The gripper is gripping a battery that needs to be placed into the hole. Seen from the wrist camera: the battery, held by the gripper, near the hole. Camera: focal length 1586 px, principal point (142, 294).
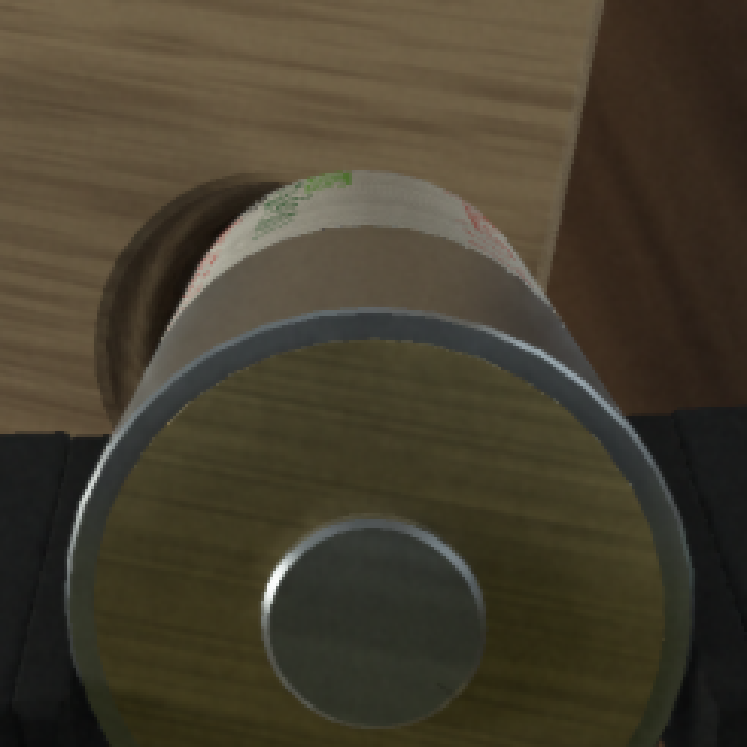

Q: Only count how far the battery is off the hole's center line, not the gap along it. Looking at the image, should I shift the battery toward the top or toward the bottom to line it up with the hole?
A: Shift it toward the bottom of the image.

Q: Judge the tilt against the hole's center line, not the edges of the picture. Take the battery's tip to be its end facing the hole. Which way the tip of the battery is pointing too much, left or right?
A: It points too much to the left.

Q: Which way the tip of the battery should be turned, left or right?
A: It should be turned to the right.

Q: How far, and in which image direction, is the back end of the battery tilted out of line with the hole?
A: 8.0° to the right

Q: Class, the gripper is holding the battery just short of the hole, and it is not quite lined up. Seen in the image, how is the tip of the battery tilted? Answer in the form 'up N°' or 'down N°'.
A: up 9.9°

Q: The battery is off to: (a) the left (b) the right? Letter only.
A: b

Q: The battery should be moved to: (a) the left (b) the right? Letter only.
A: a

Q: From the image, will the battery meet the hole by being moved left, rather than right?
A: Yes
